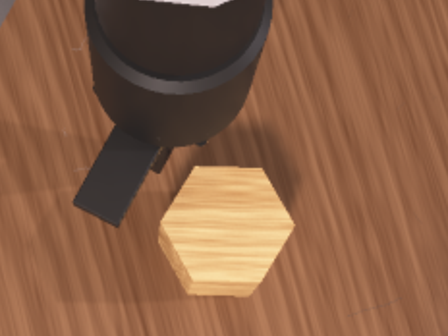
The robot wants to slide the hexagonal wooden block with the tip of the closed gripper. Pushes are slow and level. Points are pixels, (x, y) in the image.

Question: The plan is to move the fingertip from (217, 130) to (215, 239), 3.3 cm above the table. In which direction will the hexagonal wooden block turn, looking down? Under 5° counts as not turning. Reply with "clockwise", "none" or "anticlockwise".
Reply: anticlockwise
